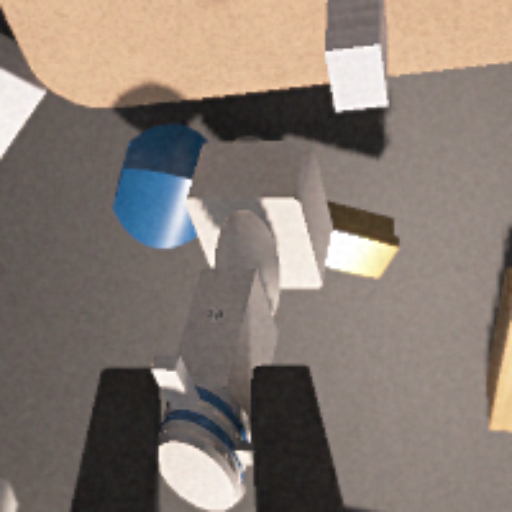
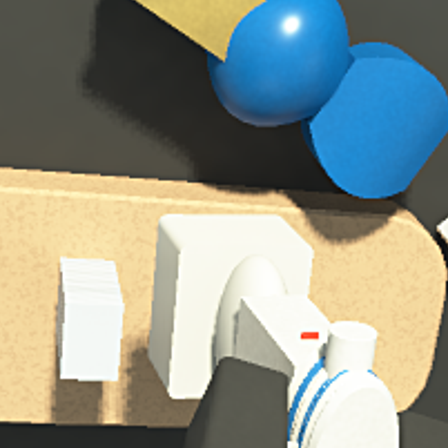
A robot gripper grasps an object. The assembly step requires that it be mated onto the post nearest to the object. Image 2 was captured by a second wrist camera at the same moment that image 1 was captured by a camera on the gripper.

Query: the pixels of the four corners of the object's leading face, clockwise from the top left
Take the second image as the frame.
(158, 213), (285, 214), (268, 357), (146, 361)
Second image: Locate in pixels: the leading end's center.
(215, 288)
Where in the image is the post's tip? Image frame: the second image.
(91, 342)
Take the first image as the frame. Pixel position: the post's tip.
(357, 79)
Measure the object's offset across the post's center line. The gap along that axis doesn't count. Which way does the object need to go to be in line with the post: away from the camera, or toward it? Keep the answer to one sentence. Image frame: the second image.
It needs to go away from the camera.
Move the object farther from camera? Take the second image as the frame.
Yes
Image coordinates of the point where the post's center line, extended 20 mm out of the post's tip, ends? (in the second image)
(101, 407)
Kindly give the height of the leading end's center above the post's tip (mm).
8 mm
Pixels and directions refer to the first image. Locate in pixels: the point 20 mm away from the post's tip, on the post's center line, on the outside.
(354, 178)
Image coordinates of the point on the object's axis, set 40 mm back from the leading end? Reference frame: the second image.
(318, 425)
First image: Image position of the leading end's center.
(270, 188)
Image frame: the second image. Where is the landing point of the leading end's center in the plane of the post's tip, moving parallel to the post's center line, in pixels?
(207, 266)
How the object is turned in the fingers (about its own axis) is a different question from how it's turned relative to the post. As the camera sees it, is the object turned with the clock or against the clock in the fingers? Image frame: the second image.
against
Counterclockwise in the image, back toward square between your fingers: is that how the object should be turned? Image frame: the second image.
No
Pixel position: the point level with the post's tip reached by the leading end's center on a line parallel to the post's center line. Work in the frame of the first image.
(273, 149)
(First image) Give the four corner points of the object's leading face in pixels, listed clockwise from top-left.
(200, 141), (312, 138), (334, 232), (233, 231)
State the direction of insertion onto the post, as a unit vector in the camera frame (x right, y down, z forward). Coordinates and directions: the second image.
[-0.24, -0.43, 0.87]
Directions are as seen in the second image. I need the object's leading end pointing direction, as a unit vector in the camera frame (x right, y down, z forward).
[-0.36, -0.42, 0.83]
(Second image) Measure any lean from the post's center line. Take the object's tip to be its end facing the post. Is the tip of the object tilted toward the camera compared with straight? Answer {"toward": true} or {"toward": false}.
{"toward": true}
